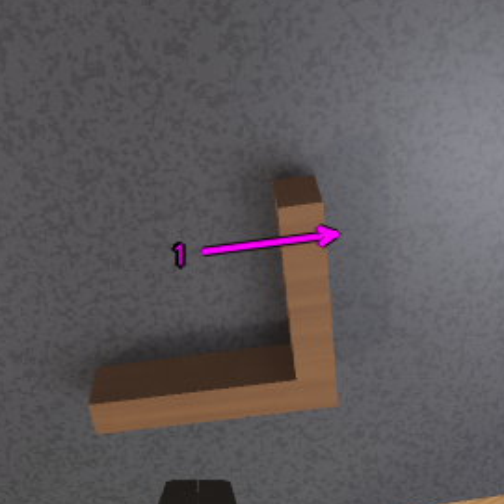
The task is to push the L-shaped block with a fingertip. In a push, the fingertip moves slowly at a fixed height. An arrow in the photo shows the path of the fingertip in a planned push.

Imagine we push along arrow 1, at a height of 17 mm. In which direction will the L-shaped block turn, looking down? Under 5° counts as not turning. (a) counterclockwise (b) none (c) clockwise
c

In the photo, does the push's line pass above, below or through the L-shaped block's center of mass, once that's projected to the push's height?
Above it

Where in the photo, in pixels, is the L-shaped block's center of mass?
(250, 343)

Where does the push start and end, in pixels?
From (204, 251) to (335, 234)
